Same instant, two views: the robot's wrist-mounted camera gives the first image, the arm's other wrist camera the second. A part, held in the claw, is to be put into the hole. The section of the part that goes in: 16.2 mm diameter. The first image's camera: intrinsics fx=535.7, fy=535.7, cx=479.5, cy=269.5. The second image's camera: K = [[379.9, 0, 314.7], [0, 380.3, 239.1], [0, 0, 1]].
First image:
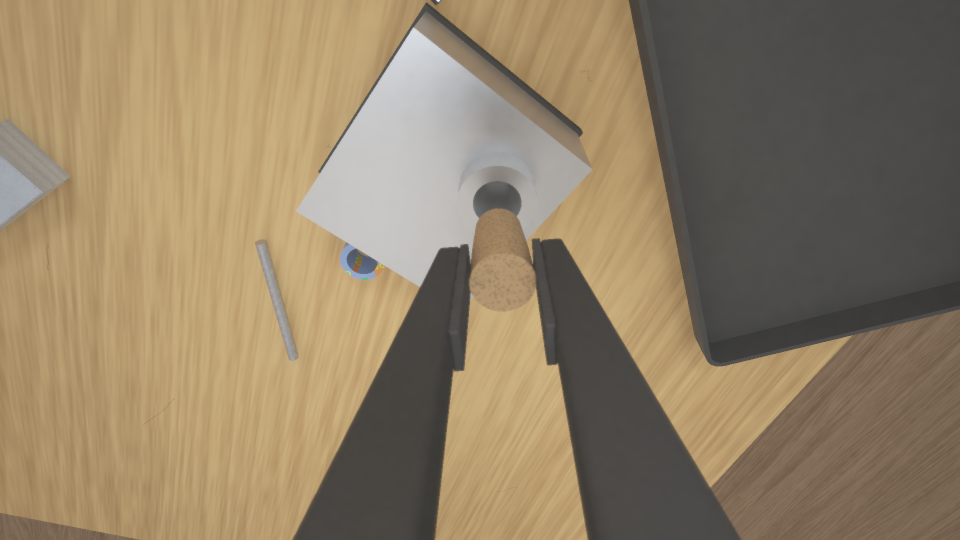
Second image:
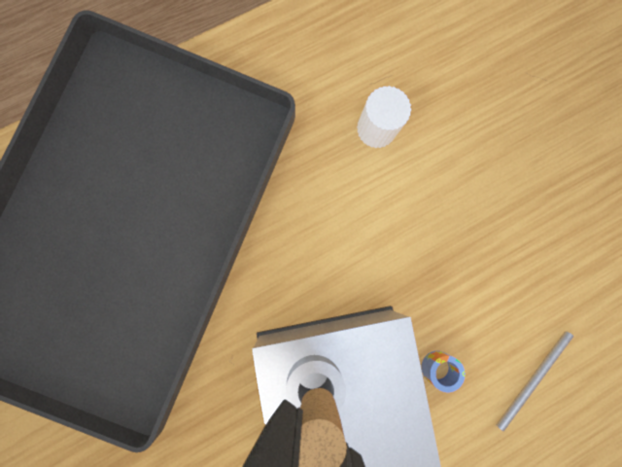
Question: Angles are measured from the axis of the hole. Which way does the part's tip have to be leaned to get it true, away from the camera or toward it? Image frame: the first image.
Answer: Toward
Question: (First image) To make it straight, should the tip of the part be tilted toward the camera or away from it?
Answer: The tip should be tilted 4° toward the camera.
